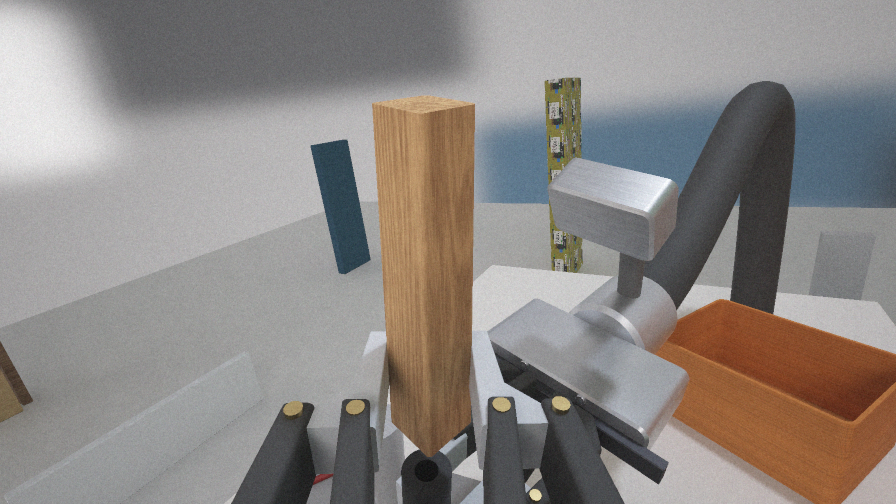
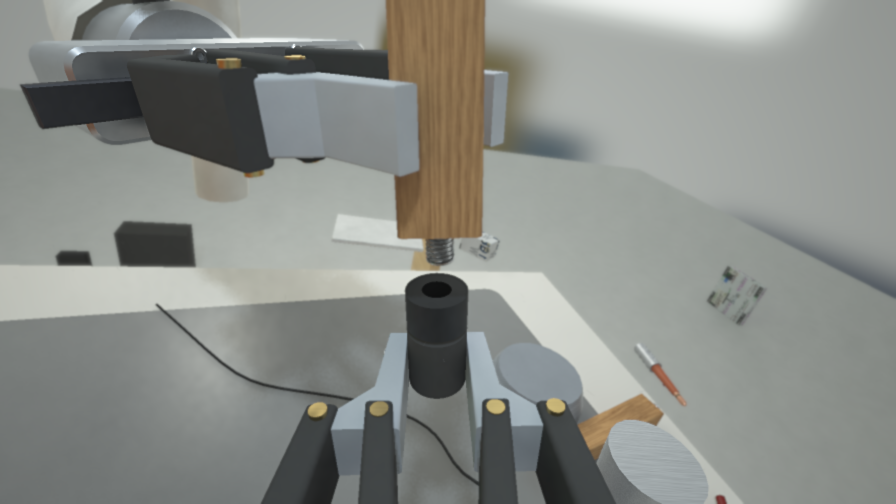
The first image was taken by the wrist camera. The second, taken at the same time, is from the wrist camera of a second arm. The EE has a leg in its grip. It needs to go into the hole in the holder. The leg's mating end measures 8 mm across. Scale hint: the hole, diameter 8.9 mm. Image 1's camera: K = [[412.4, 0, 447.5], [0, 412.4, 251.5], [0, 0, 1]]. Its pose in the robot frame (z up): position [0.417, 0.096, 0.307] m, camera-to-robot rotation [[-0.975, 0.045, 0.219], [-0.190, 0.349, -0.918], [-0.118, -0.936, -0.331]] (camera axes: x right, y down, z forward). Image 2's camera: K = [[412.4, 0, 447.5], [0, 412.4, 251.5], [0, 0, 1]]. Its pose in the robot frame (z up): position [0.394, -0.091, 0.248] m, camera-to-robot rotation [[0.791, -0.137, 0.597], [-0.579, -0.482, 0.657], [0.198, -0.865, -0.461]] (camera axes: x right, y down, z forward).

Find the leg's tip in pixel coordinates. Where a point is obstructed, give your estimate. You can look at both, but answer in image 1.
x=431, y=441

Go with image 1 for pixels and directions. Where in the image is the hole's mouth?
x=426, y=470

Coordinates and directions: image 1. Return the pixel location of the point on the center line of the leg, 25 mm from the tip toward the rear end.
x=430, y=392

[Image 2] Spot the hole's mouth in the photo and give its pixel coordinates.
x=436, y=289

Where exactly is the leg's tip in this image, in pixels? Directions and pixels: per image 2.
x=440, y=259

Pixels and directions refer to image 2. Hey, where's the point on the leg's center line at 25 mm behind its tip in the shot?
x=438, y=169

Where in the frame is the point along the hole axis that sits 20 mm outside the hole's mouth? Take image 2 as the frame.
x=436, y=227

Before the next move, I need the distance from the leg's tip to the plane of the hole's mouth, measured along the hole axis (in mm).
12

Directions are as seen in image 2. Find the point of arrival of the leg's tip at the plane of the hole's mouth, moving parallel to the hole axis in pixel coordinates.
x=440, y=296

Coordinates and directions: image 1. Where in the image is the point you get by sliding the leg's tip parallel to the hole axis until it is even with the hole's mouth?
x=431, y=462

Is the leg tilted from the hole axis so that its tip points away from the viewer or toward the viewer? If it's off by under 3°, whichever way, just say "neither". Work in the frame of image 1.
neither

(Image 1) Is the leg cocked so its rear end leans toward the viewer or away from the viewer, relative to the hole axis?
toward

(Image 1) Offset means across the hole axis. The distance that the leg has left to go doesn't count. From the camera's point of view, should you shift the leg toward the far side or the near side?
The near side

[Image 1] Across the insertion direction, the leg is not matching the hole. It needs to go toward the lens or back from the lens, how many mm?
Toward the lens, 3 mm.

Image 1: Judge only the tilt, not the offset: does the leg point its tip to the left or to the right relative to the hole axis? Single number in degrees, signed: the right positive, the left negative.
1
